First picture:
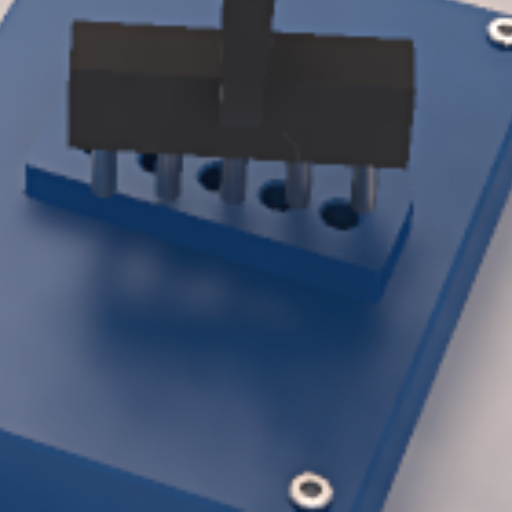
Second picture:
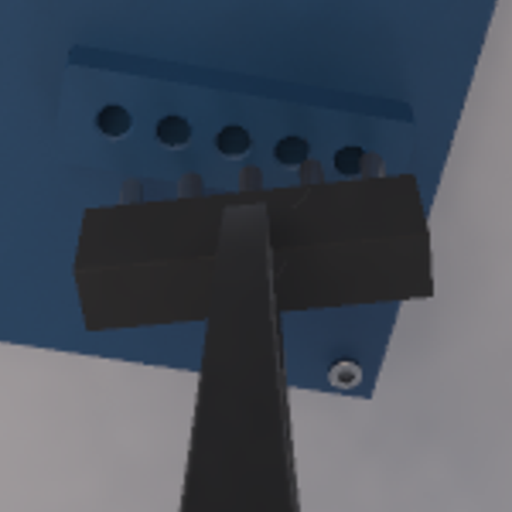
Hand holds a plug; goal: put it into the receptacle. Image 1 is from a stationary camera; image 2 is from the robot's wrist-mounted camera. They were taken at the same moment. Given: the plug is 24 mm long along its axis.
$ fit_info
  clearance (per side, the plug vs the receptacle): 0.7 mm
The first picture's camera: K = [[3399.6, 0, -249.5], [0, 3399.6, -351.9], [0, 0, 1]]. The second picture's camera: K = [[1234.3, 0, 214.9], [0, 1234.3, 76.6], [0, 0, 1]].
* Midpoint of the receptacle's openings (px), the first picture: [218, 177]
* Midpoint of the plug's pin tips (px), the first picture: [232, 196]
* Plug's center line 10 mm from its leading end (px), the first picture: [236, 138]
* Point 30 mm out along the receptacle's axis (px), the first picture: [228, 0]
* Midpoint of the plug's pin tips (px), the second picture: [250, 175]
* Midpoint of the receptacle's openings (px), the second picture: [233, 143]
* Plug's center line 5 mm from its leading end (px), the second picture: [251, 195]
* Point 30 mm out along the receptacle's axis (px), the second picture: [234, 277]
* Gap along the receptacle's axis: 1.3 mm
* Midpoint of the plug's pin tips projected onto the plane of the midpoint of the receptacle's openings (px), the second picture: [250, 170]
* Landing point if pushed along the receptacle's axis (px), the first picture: [232, 203]

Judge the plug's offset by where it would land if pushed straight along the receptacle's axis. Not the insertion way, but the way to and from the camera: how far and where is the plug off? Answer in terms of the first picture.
4.4 mm too close to the camera

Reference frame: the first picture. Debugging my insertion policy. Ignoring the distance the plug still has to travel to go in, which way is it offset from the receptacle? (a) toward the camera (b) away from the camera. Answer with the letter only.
a

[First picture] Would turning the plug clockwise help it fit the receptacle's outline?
Yes.

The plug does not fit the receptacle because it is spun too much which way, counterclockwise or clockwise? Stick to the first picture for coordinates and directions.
counterclockwise
